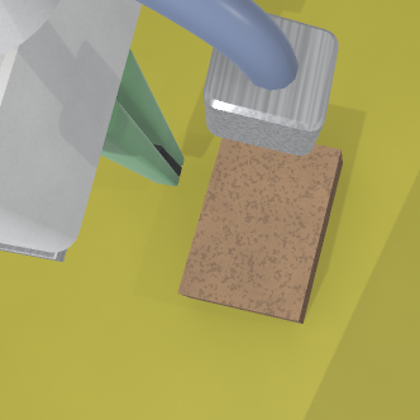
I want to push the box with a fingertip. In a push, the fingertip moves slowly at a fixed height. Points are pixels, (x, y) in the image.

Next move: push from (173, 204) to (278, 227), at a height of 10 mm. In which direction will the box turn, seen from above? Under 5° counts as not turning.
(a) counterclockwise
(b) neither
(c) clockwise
b

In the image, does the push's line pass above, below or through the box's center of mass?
Through it

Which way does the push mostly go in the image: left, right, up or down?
right
